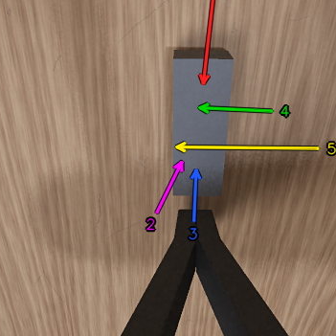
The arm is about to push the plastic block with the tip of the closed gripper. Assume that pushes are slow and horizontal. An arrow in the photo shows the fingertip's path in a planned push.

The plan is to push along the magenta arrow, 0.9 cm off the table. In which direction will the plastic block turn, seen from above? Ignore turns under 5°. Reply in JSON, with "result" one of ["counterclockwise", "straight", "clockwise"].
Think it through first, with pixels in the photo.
The push goes from (156, 212) to (181, 162).
In the photo, it goes mostly up.
The center of mass is at (198, 126).
The push's line passes through the center of mass.
Pushing up, through the center of mass, slides it with almost no turn.
Answer: {"result": "straight"}
